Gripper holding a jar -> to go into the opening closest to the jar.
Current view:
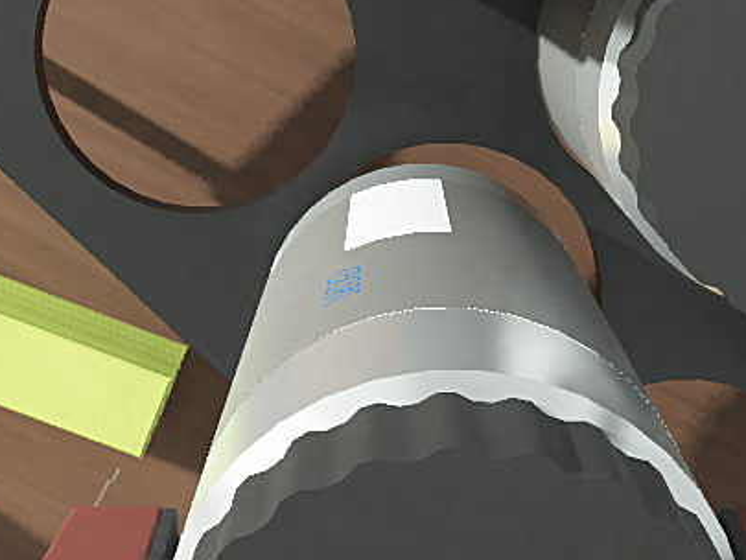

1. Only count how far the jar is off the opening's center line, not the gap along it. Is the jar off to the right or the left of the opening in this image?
The left
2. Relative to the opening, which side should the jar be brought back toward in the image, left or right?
Right
